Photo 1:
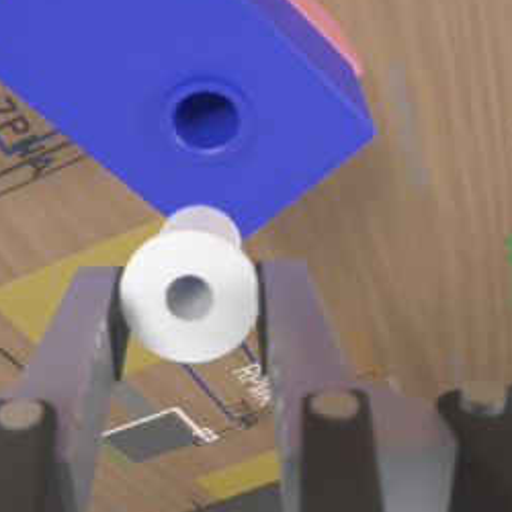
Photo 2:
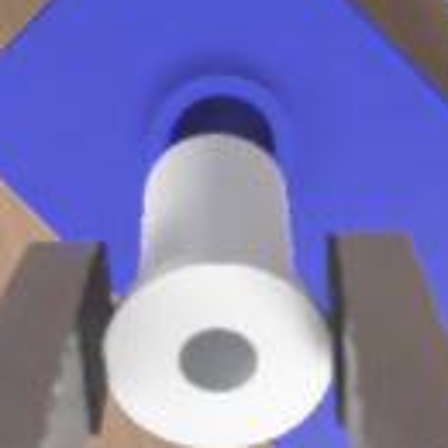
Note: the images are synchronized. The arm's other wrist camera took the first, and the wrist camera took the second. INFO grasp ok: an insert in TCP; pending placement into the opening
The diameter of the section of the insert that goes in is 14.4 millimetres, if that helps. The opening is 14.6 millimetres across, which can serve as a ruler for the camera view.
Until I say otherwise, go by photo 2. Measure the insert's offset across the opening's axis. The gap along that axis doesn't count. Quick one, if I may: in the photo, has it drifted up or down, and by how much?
Down, 1 mm
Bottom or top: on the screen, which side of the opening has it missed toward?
bottom
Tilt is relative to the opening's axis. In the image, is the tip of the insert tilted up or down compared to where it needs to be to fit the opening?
up
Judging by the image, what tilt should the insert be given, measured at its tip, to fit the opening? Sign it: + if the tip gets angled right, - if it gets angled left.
1.7°
